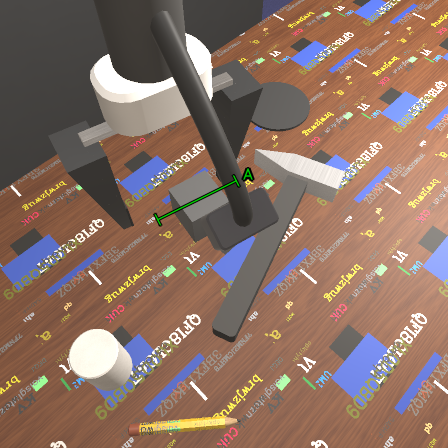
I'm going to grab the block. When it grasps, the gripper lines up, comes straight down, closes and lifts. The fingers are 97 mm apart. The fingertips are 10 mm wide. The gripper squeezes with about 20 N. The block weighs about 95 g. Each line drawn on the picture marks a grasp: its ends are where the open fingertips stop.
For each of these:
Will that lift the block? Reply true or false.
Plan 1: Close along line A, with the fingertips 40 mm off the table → true
